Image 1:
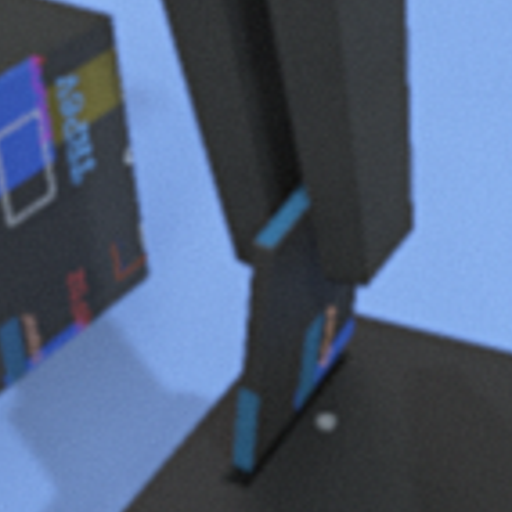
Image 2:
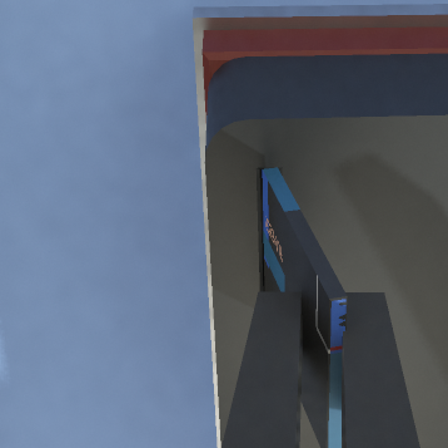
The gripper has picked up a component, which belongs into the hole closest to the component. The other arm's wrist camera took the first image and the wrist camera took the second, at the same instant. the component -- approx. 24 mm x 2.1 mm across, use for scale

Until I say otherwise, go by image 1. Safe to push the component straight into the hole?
Not yet. Swing the component's rear end 8.2° left and 9.2° away from the camera, pivoting on its leading end. Move the component 0.7 mm left and 1.3 mm toward the camera. Then guide it straight in.
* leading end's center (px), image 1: (294, 397)
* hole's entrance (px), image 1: (289, 412)
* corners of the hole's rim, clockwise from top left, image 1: (329, 347), (348, 352), (245, 484), (224, 478)
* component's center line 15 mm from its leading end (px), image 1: (306, 300)
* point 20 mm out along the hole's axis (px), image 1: (275, 263)
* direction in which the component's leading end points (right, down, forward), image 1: [-0.07, 0.74, 0.66]
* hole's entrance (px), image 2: (271, 250)
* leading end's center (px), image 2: (270, 244)
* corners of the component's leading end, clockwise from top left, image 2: (261, 168), (277, 166), (278, 313), (264, 315)
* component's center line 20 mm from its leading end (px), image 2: (309, 325)
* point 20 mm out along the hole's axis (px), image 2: (276, 325)
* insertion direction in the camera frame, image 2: [-0.10, -0.50, 0.86]
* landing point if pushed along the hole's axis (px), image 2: (270, 240)
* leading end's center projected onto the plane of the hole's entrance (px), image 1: (295, 404)
